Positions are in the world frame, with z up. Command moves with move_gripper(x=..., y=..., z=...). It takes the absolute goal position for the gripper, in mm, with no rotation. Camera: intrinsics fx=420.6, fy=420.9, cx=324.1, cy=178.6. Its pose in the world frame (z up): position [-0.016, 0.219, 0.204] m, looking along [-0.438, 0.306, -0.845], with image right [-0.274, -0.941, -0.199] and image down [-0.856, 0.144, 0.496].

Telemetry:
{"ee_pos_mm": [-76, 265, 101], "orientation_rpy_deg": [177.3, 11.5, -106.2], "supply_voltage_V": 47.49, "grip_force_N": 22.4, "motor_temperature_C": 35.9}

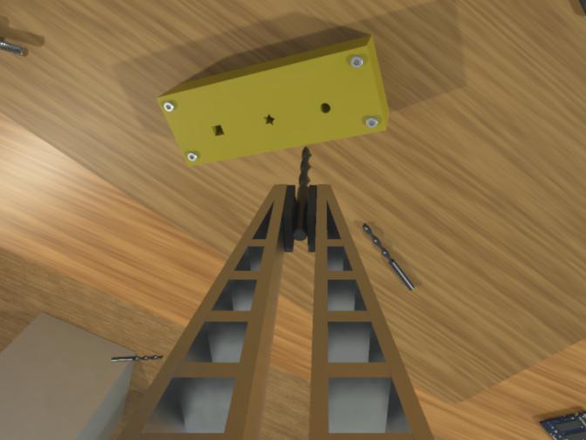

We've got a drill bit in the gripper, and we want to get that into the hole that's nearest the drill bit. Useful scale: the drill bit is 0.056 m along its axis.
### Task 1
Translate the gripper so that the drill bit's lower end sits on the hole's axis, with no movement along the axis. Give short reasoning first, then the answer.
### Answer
Now at [-76, 265, 101]
Move by [2, 1, 0]
x: -76 + 2 = -74
y: 265 + 1 = 266
z: 101 + 0 = 101
Answer: move_gripper(x=-74, y=266, z=101)
